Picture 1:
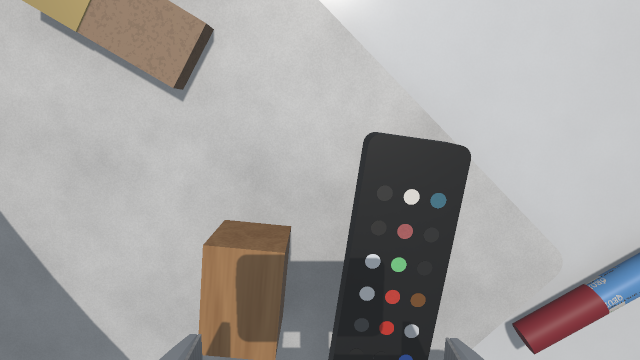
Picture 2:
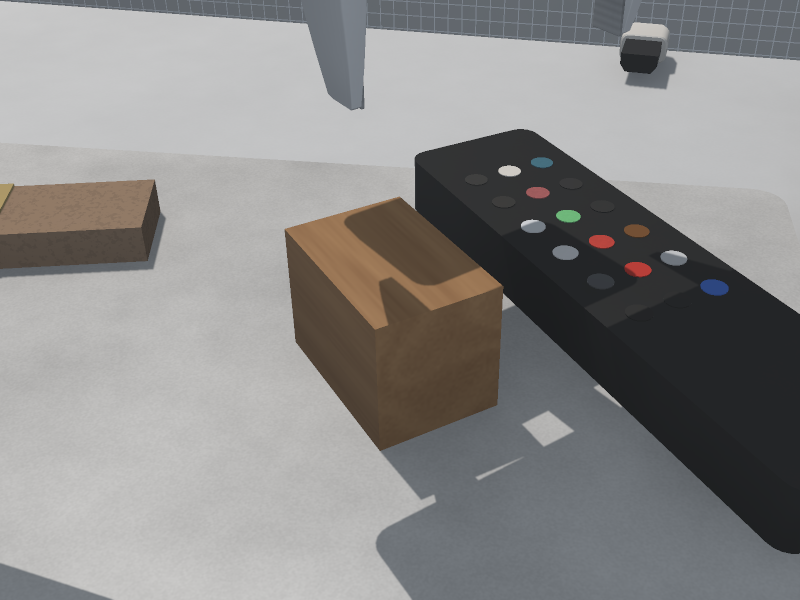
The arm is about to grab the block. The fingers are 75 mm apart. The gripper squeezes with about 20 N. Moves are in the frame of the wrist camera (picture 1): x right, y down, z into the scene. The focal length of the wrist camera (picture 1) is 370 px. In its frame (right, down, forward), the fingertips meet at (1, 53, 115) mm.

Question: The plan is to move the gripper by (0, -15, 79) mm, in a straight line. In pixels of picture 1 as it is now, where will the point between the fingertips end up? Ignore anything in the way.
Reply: (321, 252)

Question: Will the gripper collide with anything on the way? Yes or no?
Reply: Yes

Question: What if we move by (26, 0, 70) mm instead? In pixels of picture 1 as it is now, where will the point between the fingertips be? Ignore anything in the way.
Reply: (375, 285)

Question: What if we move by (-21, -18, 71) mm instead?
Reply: (279, 248)

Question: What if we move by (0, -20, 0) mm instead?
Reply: (323, 286)

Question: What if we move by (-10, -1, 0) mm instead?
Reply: (290, 345)

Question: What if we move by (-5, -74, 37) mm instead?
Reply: (311, 128)

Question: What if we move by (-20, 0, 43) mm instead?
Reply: (274, 303)
